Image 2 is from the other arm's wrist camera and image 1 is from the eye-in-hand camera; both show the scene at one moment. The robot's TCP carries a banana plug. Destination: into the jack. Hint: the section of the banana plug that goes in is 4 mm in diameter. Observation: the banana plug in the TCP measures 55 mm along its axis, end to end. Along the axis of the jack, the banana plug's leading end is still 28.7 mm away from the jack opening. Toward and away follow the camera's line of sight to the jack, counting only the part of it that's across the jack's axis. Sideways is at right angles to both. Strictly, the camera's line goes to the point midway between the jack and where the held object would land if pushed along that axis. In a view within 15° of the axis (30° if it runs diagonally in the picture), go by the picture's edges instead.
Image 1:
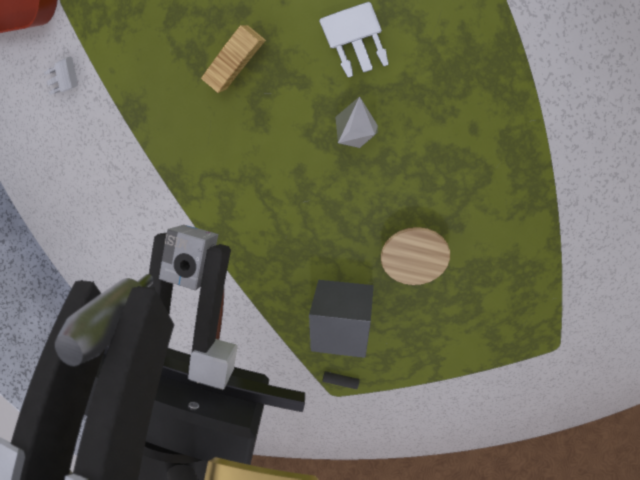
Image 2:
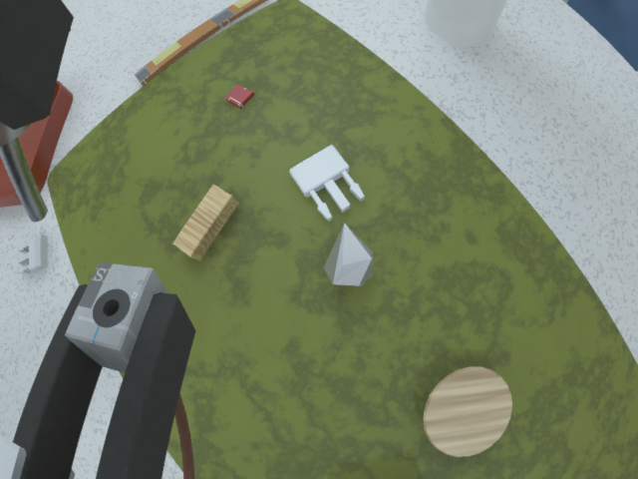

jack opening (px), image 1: (184,265)
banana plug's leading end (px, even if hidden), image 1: (148,279)
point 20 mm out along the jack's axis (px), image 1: (164,277)
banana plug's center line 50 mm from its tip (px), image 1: (78,341)
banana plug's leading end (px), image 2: (39,216)
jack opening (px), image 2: (111,307)
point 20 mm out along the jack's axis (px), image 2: (67,252)
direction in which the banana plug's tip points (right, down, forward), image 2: [-0.15, 0.68, 0.72]
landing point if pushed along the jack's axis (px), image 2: (104,303)
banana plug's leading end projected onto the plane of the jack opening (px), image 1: (180,262)
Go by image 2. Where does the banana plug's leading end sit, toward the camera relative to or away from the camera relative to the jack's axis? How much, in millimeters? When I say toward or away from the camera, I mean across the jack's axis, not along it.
away, 2.5 mm
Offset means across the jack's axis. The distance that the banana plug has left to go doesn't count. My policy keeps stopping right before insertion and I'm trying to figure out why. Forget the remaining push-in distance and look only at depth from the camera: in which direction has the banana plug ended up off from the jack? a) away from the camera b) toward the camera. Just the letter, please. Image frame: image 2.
a
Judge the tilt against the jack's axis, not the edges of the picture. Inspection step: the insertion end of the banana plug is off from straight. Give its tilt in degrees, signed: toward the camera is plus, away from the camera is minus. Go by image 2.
-7°
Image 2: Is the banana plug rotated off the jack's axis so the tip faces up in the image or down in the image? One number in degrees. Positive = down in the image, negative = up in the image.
6
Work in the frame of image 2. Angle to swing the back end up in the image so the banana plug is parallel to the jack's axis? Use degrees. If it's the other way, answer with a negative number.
-6
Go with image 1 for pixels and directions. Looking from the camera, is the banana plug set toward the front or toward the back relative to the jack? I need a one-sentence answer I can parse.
It is set toward the back.
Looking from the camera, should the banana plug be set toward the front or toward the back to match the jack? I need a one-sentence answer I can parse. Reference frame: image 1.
It should be set toward the front.
